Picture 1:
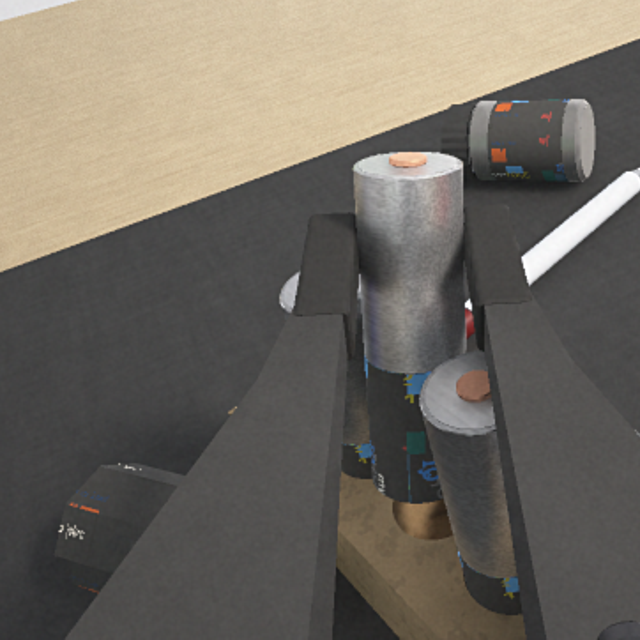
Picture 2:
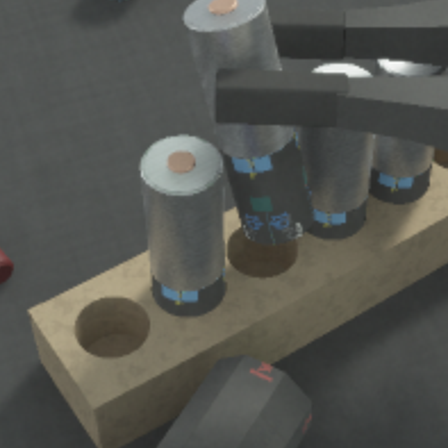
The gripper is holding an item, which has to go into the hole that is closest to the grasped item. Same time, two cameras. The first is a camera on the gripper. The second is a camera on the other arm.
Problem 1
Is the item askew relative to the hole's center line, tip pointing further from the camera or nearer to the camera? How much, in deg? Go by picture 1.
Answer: 11.1 degrees nearer

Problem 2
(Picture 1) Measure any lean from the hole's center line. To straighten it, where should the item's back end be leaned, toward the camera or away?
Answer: It should be leaned toward the camera.

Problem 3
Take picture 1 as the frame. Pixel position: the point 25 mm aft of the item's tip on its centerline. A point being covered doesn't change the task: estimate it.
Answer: (416, 372)

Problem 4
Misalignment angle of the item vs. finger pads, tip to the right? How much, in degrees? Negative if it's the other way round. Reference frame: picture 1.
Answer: -1.0

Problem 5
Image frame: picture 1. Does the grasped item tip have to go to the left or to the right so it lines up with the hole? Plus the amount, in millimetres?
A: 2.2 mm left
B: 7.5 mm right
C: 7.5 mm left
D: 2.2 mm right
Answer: D

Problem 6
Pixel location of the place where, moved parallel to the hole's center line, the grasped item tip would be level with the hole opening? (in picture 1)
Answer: (432, 517)

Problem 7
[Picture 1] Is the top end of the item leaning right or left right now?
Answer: Right

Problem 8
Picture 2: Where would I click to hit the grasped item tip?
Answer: (278, 220)

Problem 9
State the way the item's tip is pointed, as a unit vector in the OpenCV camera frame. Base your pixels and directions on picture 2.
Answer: [0.24, 0.78, 0.57]

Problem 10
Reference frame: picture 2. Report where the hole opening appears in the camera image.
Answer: (262, 249)

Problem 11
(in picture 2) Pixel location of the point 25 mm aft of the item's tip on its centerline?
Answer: (260, 151)

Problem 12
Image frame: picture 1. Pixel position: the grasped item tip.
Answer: (420, 473)

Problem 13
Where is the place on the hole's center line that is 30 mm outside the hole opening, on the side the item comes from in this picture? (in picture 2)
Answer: (263, 180)

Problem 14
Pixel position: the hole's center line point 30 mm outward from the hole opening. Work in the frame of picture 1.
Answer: (412, 407)

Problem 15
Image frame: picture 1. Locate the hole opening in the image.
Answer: (437, 499)

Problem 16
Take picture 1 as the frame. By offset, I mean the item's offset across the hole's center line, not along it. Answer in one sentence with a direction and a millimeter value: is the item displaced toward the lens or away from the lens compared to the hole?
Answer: It is displaced 4.3 mm toward the lens.

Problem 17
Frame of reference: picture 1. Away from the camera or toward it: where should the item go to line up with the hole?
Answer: Away from it

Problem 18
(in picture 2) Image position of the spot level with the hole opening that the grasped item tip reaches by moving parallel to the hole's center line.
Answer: (277, 253)

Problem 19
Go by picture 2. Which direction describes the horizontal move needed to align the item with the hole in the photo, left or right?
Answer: Left

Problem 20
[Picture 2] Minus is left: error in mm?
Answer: 4.5 mm
